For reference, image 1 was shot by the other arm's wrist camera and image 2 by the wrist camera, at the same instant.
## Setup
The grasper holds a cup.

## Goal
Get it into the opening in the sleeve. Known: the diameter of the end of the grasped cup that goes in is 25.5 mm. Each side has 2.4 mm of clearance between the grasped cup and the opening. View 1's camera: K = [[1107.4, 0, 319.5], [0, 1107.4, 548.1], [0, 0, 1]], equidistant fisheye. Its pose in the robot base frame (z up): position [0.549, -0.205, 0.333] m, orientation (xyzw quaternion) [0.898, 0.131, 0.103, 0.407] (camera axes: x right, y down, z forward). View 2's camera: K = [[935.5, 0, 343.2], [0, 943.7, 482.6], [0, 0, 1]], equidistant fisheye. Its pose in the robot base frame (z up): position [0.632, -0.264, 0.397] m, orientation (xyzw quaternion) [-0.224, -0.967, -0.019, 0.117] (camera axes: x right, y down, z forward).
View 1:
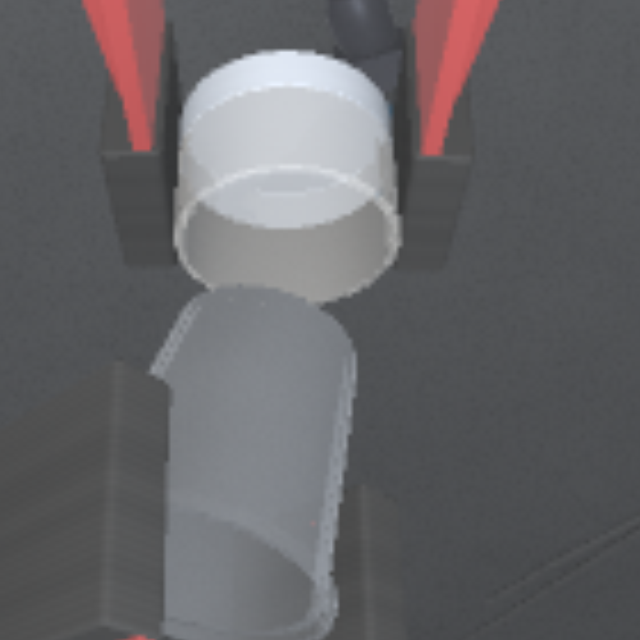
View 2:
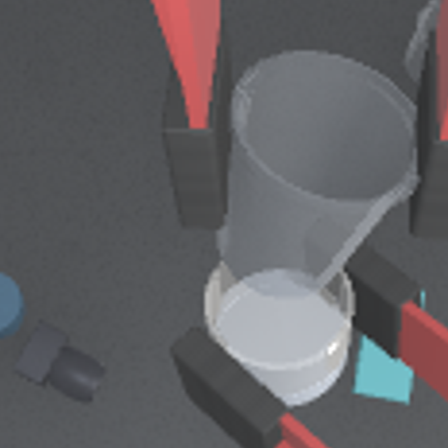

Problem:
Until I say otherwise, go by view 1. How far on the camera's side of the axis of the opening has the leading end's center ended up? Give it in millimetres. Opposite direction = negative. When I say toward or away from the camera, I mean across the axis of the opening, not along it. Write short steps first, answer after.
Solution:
View 1: leading end at (267, 349), opening at (287, 243)
View 2: leading end at (279, 245), opening at (278, 299)
Let g be the gap along the axis, d the offset away from view 1's camera, and s the offset to the right in view 1
s ≈ -3.0 mm
In view 1 it looks 14.6 mm out along the axis: 0.78 g + 0.63 d + 0.01 s = 14.6
In view 2 it looks 0.4 mm across the axis (right is positive): -0.68 d - 0.73 s = 0.4
Solving: g = 16.6 mm, d = 2.6 mm
Answer: -2.6
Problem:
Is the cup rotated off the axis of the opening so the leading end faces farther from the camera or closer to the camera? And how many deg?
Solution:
7° farther
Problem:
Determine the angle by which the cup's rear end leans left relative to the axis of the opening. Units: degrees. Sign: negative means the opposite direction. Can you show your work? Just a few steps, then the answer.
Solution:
Leading end at (267, 349)
30 mm back along its center line: (207, 530)
If it were straight, that would be at (268, 548)
The difference has a component of 60.7 px left
At about 7.99 px/mm, that's 60.7 / 7.99 = 7.6 mm
Its rear end leans asin(7.6 / 30) = 15° that way, so its leading end points right
Answer: 15
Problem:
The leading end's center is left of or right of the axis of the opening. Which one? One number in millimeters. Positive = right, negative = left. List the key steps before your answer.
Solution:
Leading end at (267, 349), opening at (287, 243)
Gap along the axis ≈ 16.6 mm
Pushed straight in, it lands at (266, 254)
Its miss has a component of 20.8 px left
Scale that way ≈ 6.89 px/mm
Offset = 20.8 / 6.89 = 3.0 mm
Answer: -3.0
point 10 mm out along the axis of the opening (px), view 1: (288, 298)
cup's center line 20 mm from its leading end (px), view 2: (305, 185)
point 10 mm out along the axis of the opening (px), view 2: (278, 278)
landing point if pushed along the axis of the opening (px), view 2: (280, 283)
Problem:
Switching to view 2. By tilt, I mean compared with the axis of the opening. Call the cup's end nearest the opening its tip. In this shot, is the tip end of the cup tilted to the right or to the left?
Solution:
It's tilted to the left.
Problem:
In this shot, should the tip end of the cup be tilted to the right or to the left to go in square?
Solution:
It should be tilted to the right.
